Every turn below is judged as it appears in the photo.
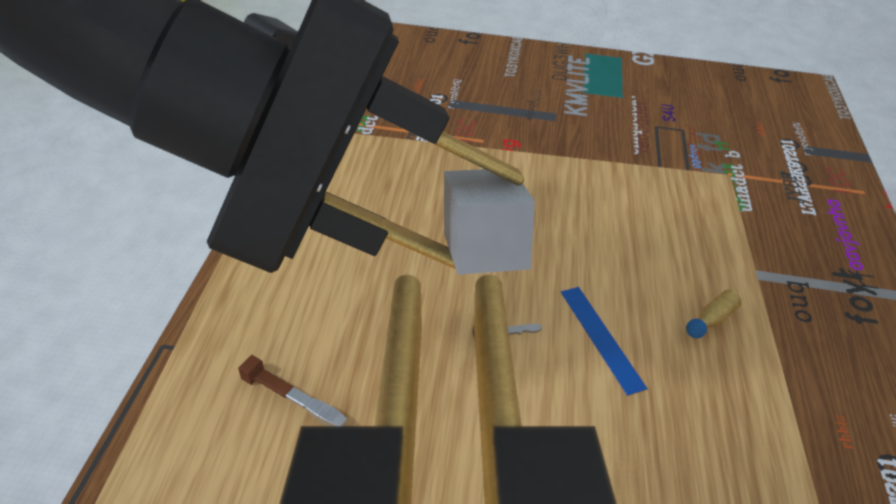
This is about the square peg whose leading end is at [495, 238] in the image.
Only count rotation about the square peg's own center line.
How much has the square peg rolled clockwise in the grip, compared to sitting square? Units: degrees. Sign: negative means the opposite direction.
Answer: -29
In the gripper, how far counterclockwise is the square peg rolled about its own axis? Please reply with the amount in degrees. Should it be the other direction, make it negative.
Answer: +29
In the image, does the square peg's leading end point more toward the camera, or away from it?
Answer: Toward
